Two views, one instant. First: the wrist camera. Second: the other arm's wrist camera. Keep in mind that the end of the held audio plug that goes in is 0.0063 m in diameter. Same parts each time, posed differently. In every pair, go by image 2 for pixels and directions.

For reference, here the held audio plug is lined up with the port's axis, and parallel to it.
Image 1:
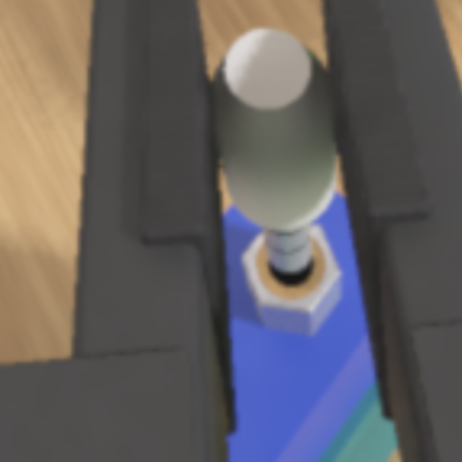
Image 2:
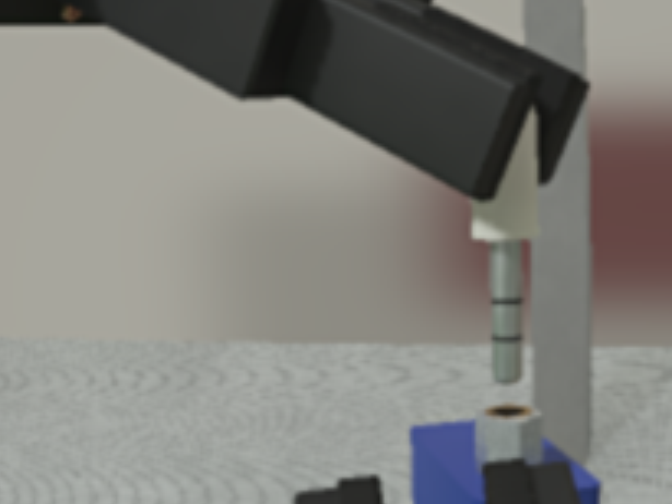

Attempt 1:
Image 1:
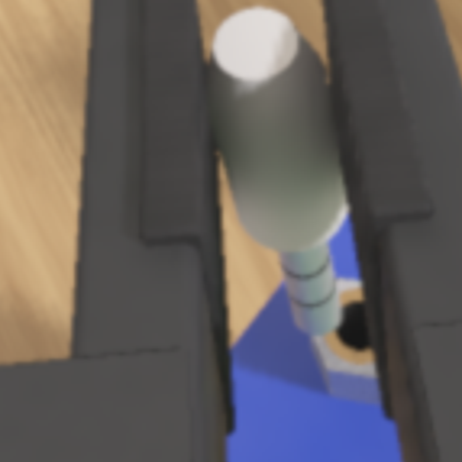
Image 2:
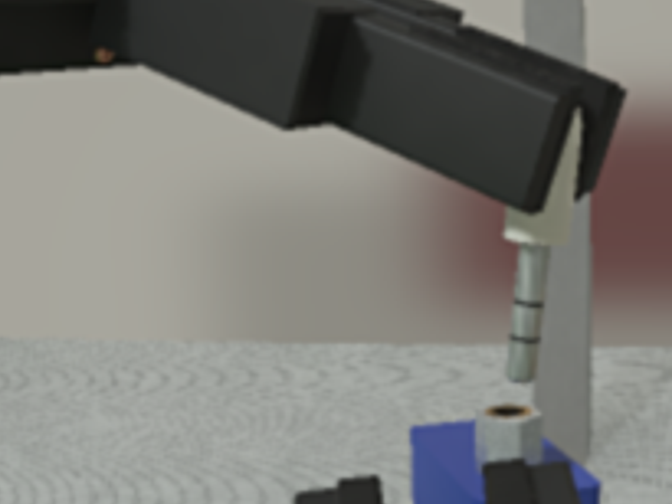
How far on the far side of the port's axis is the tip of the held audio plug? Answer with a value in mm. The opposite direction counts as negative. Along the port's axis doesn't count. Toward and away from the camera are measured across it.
+5
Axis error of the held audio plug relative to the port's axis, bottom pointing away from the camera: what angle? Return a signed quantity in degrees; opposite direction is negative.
+1
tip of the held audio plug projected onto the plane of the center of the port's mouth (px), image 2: (520, 405)
